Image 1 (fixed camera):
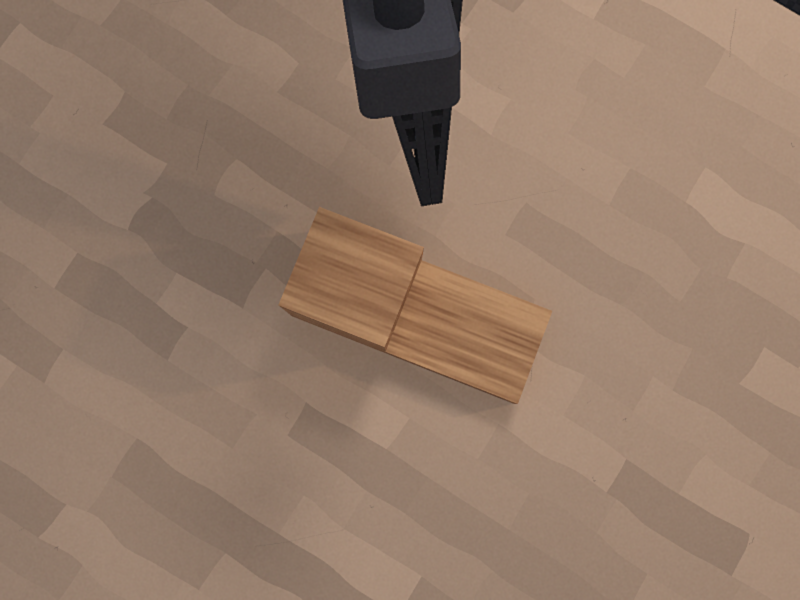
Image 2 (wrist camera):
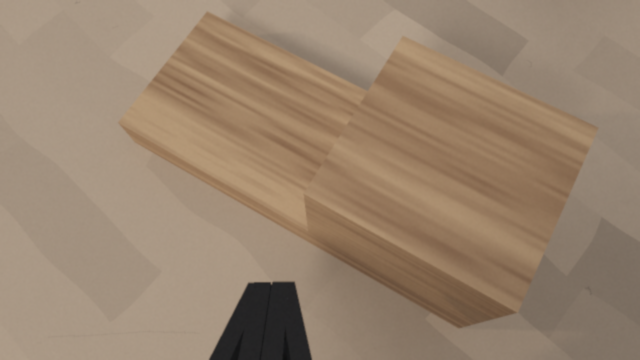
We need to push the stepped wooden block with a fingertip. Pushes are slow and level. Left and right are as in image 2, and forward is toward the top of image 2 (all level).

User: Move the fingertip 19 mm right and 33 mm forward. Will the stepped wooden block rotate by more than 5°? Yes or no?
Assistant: No

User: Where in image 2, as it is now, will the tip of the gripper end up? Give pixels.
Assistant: (363, 163)

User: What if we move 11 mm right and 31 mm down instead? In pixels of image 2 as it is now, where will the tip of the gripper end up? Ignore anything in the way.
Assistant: (326, 327)

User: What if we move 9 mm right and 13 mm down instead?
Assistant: (317, 322)

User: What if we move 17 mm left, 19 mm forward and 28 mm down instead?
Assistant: (222, 253)

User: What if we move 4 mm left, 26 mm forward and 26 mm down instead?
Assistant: (272, 227)

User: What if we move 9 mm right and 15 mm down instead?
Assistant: (318, 322)

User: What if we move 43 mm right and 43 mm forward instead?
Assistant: (466, 127)
